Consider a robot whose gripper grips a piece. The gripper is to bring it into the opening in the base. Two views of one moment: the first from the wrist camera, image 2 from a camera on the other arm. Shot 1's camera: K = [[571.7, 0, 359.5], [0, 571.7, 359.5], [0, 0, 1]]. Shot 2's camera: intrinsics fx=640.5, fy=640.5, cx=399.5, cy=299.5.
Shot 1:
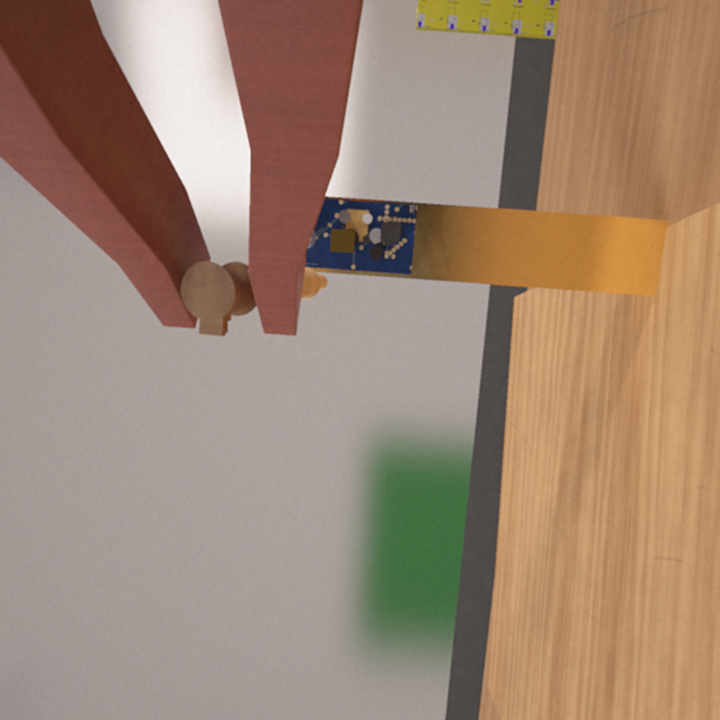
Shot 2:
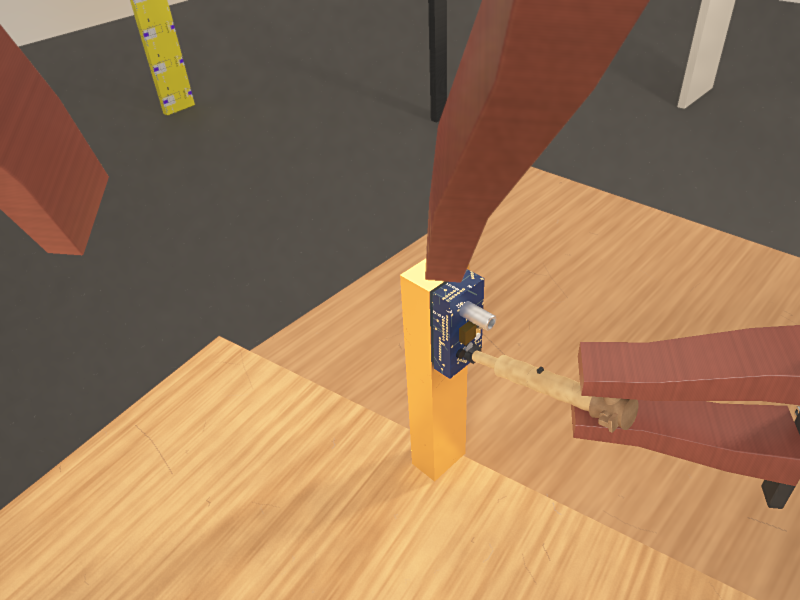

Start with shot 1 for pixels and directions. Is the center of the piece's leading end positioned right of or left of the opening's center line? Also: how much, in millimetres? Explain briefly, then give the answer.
Leading end at (320, 281), opening at (299, 236)
Gap along the axis ≈ 2.8 mm
Pushed straight in, it lands at (321, 281)
Its miss has a component of 21.0 px right
Scale that way ≈ 3.06 px/mm
Offset = 21.0 / 3.06 = 6.9 mm
Final answer: right, 6.9 mm
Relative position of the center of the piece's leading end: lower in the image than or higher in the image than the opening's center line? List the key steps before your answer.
Leading end at (320, 281), opening at (299, 236)
Gap along the axis ≈ 2.8 mm
Pushed straight in, it lands at (321, 281)
Its miss has a component of 45.2 px down in the image
Scale that way ≈ 3.11 px/mm
Offset = 45.2 / 3.11 = 14.5 mm
Final answer: lower
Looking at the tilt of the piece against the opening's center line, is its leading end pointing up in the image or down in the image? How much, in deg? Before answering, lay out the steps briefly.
Leading end at (320, 281)
50 mm back along its center line: (254, 287)
If it were straight, that would be at (302, 292)
The difference has a component of 4.6 px up in the image
At about 4.21 px/mm, that's 4.6 / 4.21 = 1.1 mm
Its tail end leans asin(1.1 / 50) = 1° that way, so its leading end points down in the image
Final answer: down, 1°
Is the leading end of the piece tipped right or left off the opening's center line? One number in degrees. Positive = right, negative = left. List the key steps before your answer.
Leading end at (320, 281)
50 mm back along its center line: (254, 287)
If it were straight, that would be at (302, 292)
The difference has a component of 48.5 px left
At about 4.17 px/mm, that's 48.5 / 4.17 = 11.6 mm
Its tail end leans asin(11.6 / 50) = 13° that way, so its leading end points right
Final answer: 13
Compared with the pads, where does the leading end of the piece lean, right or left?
right
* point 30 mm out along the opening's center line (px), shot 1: (286, 233)
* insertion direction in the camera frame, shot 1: [0.02, -0.19, 0.98]
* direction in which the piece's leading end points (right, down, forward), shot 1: [0.25, -0.16, 0.95]
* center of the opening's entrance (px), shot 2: (491, 323)
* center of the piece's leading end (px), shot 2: (475, 355)
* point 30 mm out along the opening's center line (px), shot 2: (548, 355)
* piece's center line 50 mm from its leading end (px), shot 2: (575, 393)
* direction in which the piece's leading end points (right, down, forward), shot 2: [-0.68, -0.23, 0.70]
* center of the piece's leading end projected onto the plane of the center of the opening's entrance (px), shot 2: (470, 352)
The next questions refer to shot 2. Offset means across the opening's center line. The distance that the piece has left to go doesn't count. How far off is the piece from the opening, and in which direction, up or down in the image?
15.8 mm down
